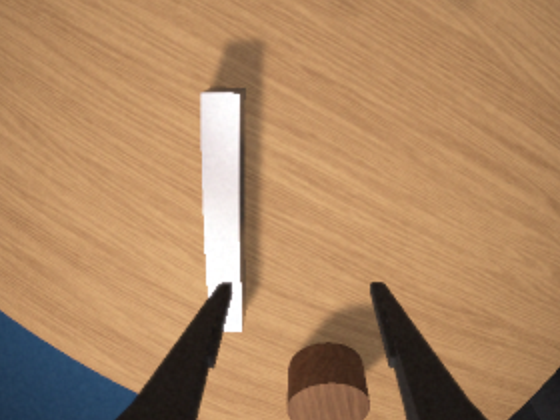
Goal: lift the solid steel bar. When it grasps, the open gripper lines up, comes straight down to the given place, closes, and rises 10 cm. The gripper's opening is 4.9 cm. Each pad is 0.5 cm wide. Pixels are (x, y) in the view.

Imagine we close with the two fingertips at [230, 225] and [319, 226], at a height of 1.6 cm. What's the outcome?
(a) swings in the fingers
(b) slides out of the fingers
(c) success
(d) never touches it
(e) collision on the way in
e
